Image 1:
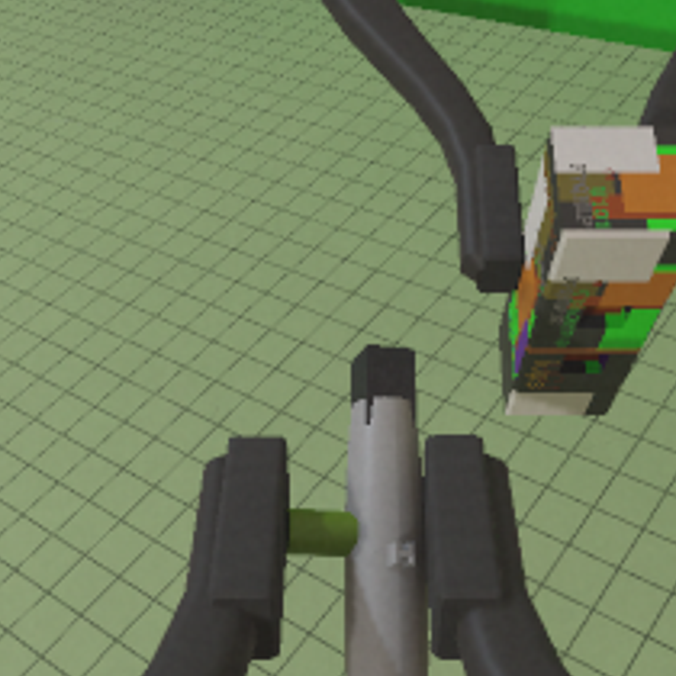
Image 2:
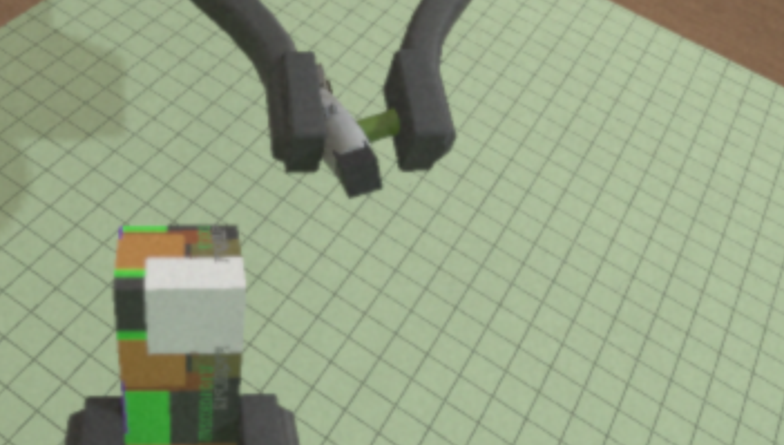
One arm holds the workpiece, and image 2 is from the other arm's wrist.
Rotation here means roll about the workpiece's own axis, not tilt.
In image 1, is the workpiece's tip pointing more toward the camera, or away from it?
away
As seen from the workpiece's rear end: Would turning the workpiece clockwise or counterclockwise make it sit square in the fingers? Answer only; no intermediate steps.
counterclockwise
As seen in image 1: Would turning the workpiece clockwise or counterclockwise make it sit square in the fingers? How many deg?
counterclockwise, 17°
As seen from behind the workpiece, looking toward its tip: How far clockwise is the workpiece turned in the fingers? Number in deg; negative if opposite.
17
